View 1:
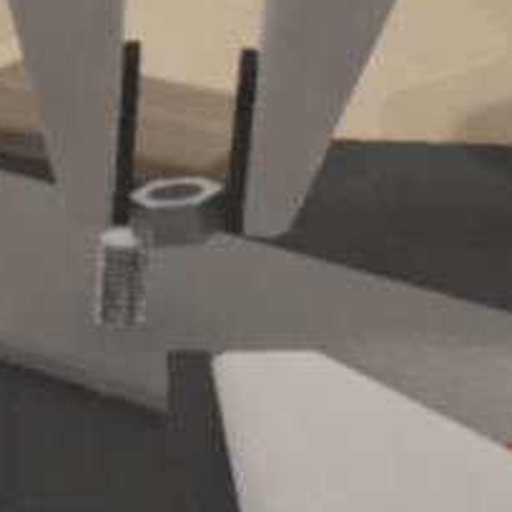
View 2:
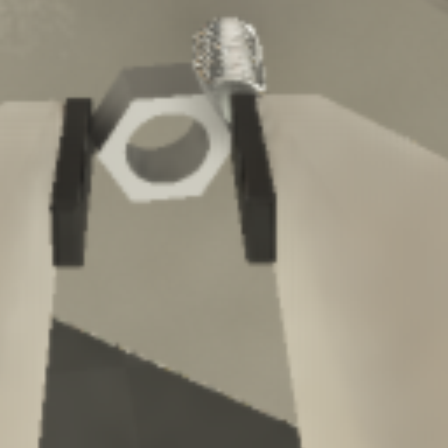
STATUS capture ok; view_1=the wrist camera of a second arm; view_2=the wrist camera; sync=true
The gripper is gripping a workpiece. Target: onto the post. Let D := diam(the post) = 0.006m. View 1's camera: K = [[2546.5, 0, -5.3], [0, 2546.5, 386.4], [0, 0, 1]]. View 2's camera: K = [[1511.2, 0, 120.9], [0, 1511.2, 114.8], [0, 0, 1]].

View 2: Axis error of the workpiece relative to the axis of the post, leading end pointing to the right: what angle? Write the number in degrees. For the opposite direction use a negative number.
-10

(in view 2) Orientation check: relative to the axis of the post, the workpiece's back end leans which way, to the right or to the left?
right

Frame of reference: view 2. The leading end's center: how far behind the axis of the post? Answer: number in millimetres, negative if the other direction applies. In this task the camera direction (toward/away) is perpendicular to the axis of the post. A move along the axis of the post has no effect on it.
-0.6

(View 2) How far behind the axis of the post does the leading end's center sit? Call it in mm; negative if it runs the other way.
-0.6
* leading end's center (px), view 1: (179, 233)
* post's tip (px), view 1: (125, 237)
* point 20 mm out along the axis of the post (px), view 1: (136, 72)
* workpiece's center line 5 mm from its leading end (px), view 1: (175, 192)
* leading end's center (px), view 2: (155, 114)
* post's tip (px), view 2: (232, 108)
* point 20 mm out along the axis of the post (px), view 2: (247, 257)
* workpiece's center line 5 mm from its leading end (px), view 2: (167, 148)
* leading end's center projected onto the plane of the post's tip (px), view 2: (155, 107)
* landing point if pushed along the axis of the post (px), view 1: (178, 242)
